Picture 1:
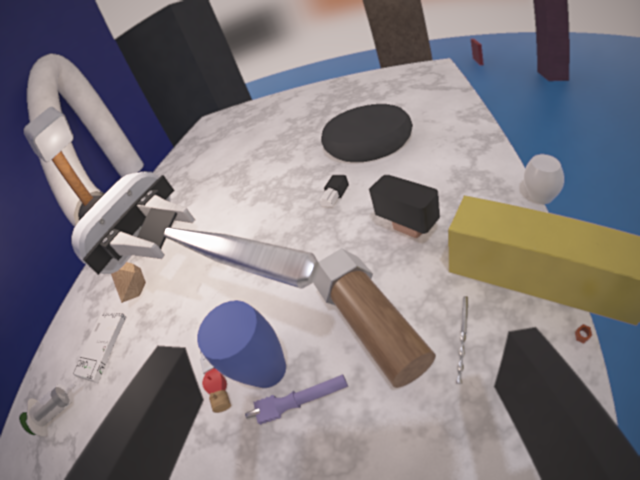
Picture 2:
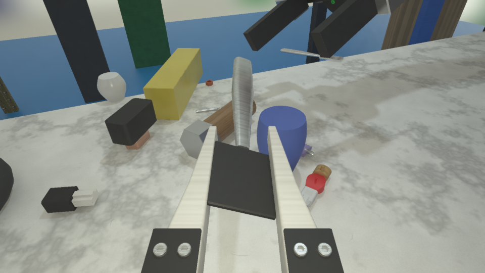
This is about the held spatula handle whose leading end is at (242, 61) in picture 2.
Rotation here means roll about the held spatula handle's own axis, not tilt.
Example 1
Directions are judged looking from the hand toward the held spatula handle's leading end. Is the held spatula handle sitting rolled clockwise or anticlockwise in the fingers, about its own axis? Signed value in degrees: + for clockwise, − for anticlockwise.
19
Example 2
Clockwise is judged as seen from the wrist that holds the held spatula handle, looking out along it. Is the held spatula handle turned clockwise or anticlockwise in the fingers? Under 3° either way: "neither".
Clockwise
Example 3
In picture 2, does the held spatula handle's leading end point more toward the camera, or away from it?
Away
